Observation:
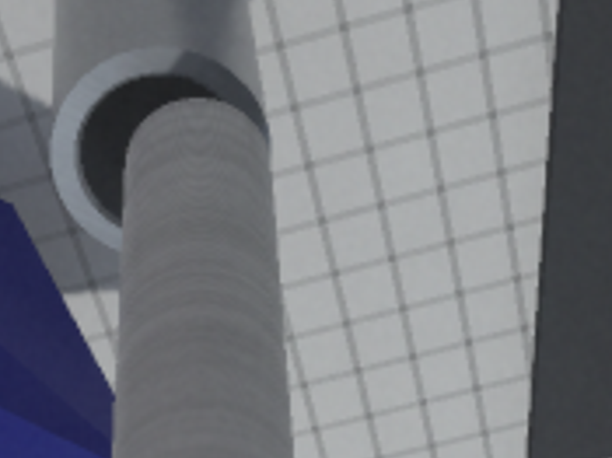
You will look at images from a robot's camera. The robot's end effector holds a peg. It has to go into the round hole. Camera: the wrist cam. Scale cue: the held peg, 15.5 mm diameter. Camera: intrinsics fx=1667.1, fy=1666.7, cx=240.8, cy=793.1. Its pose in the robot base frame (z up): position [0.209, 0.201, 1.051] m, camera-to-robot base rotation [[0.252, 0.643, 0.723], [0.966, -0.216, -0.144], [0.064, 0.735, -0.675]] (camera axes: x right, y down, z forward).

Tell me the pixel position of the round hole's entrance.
(161, 158)

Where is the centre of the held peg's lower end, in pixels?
(198, 170)

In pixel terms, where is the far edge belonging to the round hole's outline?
(168, 232)

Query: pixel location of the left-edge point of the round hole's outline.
(80, 164)

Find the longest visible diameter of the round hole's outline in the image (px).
162

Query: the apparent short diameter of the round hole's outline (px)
154

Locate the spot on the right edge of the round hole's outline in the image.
(242, 151)

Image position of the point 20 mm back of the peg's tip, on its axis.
(200, 269)

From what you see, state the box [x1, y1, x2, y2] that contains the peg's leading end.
[125, 98, 271, 237]

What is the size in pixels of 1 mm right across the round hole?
9.3

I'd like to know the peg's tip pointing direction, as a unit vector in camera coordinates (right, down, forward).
[-0.03, -0.74, 0.68]

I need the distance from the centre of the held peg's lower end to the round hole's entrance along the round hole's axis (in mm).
4

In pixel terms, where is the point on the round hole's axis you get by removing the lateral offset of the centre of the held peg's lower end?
(162, 177)

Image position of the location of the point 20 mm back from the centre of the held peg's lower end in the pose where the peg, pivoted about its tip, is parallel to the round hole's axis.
(207, 269)

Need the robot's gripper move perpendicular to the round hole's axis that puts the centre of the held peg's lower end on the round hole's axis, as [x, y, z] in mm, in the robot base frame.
[-0.3, -3.8, 0.0]

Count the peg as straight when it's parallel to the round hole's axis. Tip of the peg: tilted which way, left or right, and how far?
2° to the right

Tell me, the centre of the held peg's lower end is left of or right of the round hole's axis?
Right

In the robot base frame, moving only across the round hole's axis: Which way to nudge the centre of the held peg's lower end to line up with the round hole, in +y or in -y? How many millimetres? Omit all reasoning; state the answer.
4 mm -y

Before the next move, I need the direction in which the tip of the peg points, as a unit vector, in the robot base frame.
[0.01, 0.04, -1.00]

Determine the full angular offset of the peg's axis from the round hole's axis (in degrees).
2
